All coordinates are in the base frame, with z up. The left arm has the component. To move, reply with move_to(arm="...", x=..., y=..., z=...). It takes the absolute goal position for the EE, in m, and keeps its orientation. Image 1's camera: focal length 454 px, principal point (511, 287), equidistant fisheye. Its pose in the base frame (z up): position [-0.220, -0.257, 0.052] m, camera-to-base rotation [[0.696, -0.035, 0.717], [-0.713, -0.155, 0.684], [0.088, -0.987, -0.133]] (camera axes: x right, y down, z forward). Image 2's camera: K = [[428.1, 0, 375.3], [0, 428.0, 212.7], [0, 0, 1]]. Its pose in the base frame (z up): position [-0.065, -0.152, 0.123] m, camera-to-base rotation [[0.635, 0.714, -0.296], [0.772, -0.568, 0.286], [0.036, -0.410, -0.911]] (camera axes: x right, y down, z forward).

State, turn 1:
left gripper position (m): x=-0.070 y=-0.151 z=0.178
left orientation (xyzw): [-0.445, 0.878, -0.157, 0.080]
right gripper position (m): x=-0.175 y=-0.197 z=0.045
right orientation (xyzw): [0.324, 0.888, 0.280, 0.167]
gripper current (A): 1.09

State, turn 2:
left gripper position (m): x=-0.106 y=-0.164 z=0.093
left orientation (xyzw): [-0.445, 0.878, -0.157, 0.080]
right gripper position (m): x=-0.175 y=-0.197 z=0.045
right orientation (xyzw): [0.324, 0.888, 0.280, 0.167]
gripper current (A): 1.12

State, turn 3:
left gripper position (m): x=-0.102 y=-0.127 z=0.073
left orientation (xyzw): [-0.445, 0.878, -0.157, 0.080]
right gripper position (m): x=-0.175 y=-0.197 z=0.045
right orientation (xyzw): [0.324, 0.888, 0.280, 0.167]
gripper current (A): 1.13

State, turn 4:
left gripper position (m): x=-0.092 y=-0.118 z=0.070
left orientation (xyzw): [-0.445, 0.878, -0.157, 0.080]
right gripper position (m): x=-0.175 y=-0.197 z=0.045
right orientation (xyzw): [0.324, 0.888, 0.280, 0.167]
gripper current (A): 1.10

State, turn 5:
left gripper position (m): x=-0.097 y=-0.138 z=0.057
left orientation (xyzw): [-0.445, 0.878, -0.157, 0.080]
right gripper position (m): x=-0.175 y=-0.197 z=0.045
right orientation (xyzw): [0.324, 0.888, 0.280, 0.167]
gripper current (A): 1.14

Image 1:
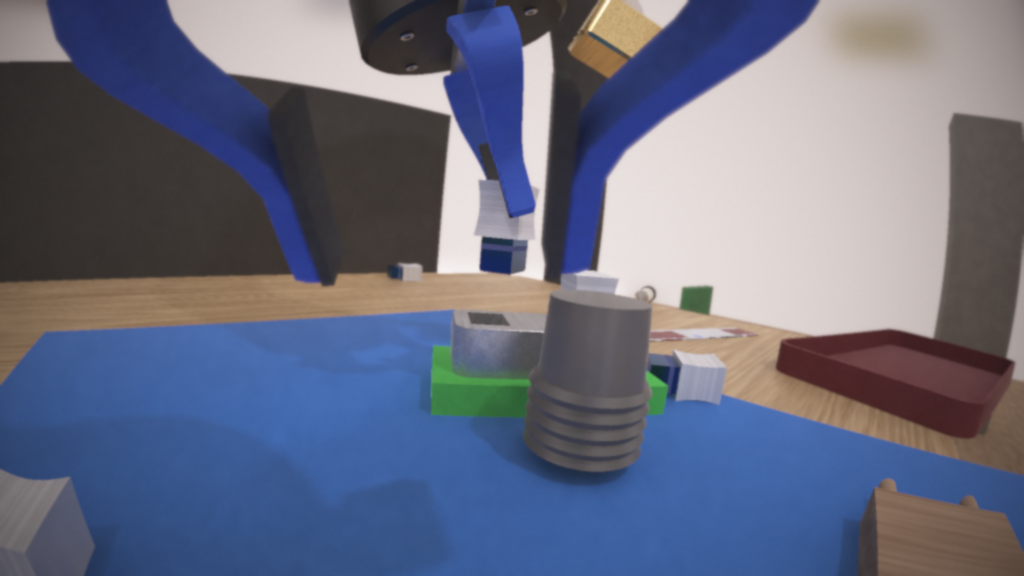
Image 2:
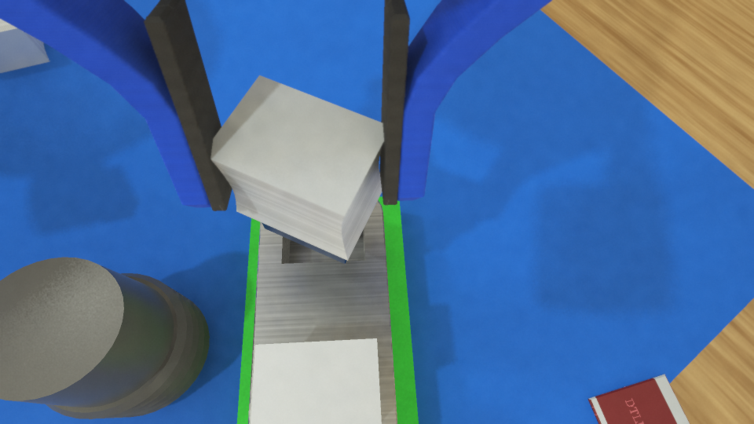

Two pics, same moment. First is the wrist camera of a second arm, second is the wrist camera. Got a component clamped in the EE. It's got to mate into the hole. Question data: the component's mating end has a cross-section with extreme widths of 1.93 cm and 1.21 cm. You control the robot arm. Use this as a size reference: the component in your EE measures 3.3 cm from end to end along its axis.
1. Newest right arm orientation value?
[0.324, 0.888, 0.280, 0.167]
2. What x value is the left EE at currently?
-0.097 m
